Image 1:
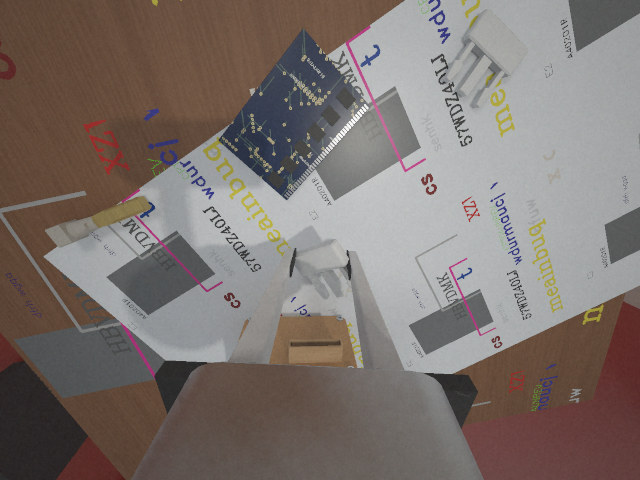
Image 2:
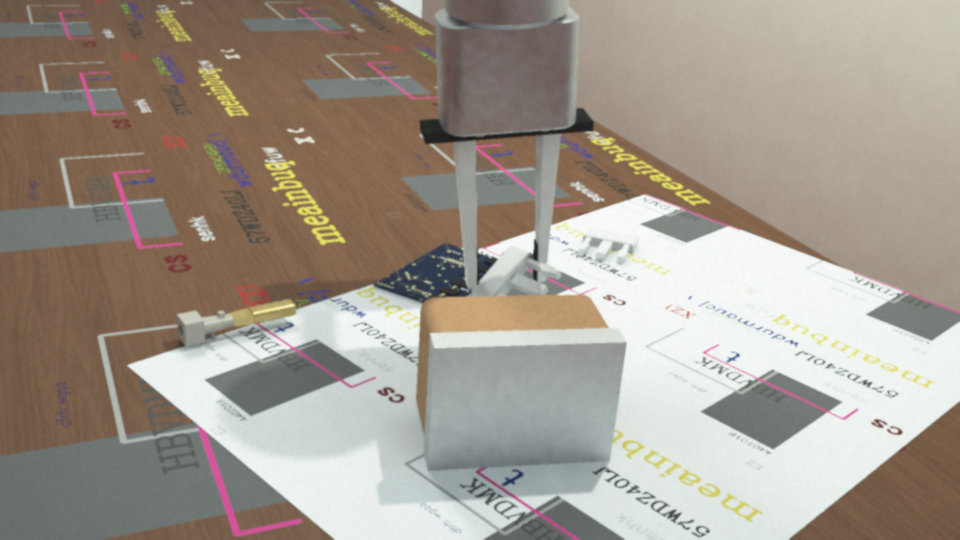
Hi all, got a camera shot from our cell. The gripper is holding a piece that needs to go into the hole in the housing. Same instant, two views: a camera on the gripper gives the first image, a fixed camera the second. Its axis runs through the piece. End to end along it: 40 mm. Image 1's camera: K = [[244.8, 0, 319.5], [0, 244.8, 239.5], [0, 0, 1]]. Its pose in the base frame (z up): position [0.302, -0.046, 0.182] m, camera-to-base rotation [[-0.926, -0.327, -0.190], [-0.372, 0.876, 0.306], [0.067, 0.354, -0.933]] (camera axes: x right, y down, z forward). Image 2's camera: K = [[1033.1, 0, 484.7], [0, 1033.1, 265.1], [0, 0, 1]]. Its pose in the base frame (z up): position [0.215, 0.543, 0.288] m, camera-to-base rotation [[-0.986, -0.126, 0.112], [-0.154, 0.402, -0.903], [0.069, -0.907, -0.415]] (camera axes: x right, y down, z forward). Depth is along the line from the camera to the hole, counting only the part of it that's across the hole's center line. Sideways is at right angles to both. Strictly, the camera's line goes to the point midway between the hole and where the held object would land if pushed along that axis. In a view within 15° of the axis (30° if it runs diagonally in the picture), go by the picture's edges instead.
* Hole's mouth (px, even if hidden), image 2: [528, 311]
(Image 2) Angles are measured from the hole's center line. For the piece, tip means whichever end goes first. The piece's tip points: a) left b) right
b
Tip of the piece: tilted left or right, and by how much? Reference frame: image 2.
Right by 31°
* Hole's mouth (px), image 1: [315, 342]
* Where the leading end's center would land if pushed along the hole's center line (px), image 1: [338, 335]
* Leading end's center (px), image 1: [342, 294]
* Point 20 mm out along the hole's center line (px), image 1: [316, 319]
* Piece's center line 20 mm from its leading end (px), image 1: [327, 272]
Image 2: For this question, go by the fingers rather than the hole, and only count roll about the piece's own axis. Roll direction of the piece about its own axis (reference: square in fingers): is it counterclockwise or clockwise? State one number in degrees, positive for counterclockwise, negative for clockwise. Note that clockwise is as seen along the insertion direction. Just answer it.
-29
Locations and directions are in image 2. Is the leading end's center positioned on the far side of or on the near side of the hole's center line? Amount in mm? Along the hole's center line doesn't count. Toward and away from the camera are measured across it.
14 mm to the far side
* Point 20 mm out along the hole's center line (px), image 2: [520, 294]
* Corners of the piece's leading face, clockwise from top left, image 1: [326, 295], [362, 289], [360, 294], [323, 299]
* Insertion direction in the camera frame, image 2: [0.18, 0.42, -0.89]
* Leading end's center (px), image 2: [543, 292]
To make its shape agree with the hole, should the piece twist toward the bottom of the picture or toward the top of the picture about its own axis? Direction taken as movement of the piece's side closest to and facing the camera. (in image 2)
Up
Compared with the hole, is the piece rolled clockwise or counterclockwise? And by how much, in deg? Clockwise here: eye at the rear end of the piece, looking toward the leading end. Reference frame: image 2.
34° clockwise
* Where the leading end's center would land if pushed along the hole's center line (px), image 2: [559, 322]
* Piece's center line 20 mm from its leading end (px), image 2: [517, 281]
